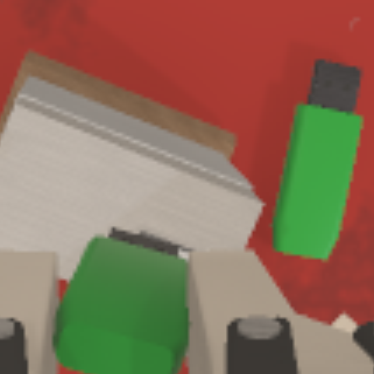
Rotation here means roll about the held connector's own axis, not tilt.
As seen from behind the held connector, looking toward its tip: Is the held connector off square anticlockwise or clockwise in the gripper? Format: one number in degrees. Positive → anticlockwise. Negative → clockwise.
-15.0
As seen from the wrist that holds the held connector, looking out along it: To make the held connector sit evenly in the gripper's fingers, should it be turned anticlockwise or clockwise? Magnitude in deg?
anticlockwise, 15.0 degrees
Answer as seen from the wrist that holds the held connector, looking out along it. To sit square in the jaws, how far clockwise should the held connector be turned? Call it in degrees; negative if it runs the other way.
-15.0
